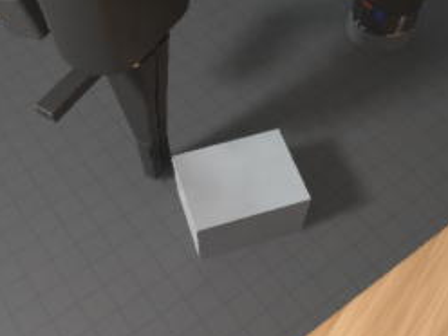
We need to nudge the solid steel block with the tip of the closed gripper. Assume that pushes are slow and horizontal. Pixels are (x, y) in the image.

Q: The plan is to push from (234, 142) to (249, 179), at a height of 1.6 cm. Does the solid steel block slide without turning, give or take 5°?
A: No
